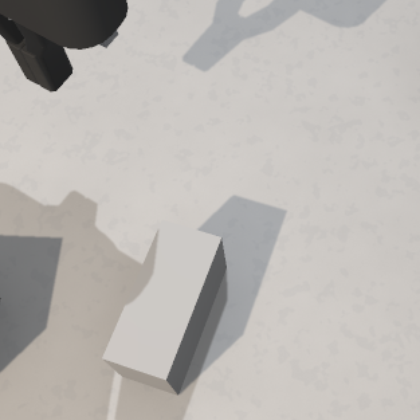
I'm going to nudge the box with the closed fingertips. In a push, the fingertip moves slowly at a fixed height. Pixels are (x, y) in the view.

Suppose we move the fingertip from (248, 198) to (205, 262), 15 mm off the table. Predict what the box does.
It slides along with almost no turn.
